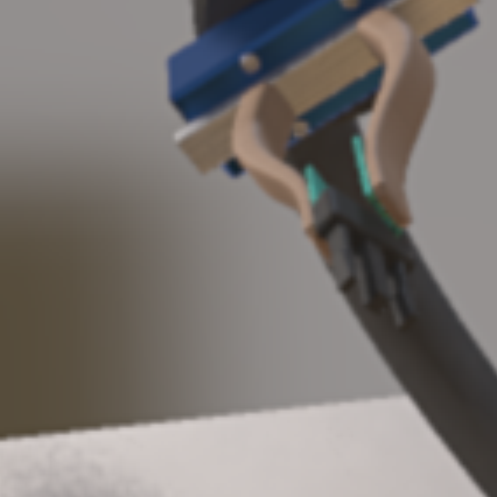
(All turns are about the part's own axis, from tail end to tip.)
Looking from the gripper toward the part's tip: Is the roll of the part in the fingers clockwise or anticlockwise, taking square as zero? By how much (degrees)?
Clockwise, 19 deg
